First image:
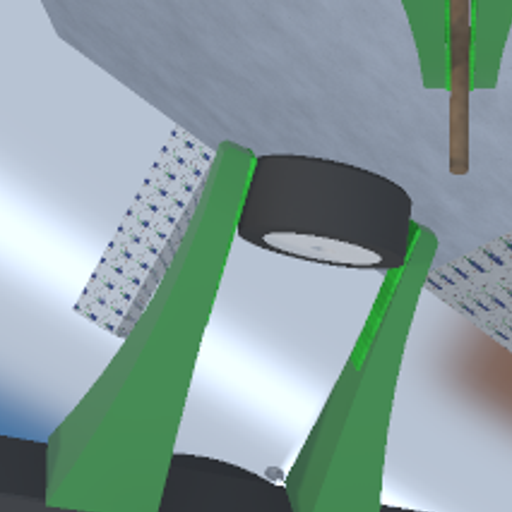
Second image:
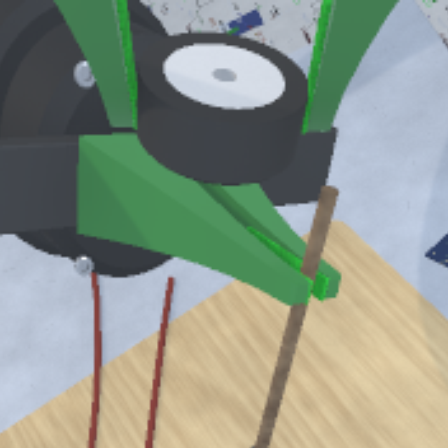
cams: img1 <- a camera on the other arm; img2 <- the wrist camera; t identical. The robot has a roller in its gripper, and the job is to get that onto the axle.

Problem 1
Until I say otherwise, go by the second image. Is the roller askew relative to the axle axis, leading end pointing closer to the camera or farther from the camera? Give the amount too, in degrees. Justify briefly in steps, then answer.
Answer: Leading end at [216, 140]
10 mm back along its center line: [224, 78]
If it were straight, that would be at [226, 74]
The difference has a component of 3.4 px closer to the camera
At about 1.79 px/mm, that's 3.4 / 1.79 = 1.9 mm
Its tail end leans asin(1.9 / 10) = 11° that way, so its leading end points farther from the camera
Final answer: 11° farther

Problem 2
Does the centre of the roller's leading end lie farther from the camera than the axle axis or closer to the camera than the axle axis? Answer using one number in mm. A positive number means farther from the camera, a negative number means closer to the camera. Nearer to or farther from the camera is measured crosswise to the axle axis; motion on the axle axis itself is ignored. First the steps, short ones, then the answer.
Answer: The second image: leading end at [216, 140], axle at [330, 189]
The first image: leading end at [329, 184], axle at [458, 170]
Let g be the gap along the axis, d the offset away from the second image's camera, and s the offset to the right in the second image
s ≈ -22.4 mm
In the second image it looks 3.1 mm out along the axis: 0.95 g + 0.32 d + 0.02 s = 3.1
In the first image it looks -22.0 mm across the axis (right is positive): 0.64 d + 0.76 s = -22.0
Solving: g = 6.4 mm, d = -7.8 mm
Final answer: -7.8

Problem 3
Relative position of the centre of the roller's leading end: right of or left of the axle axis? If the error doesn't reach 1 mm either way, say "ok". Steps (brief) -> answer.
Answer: Leading end at [216, 140], axle at [330, 189]
Gap along the axis ≈ 6.3 mm
Pushed straight on, it lands at [210, 178]
Its miss has a component of 119.7 px left
Scale that way ≈ 5.35 px/mm
Offset = 119.7 / 5.35 = 22.4 mm
Final answer: left
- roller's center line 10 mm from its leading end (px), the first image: [323, 246]
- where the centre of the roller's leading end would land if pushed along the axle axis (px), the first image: [329, 145]
